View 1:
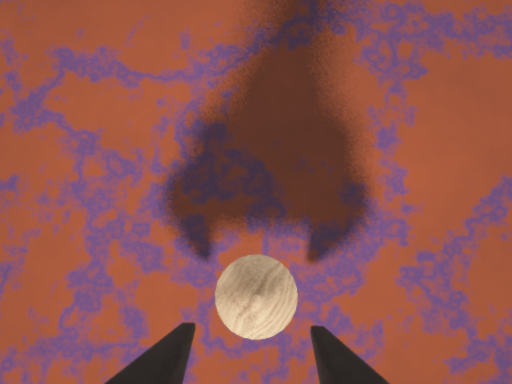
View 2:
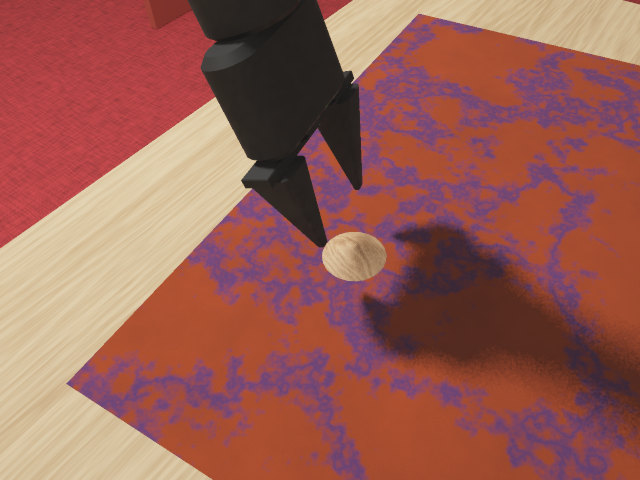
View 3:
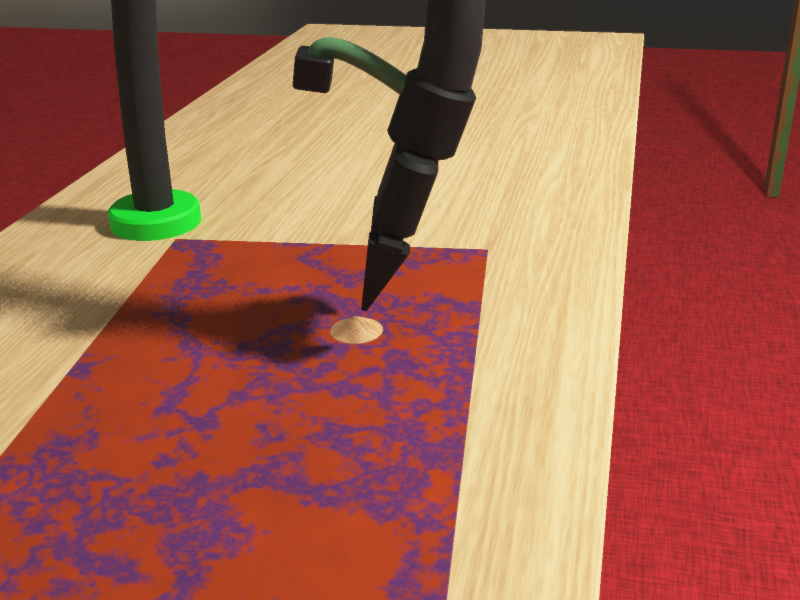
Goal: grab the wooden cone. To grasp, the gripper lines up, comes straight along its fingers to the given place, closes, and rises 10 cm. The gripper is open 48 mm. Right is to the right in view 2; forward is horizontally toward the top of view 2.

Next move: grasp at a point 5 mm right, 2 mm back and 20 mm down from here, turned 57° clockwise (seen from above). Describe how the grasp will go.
The fingers miss it, and close on air.
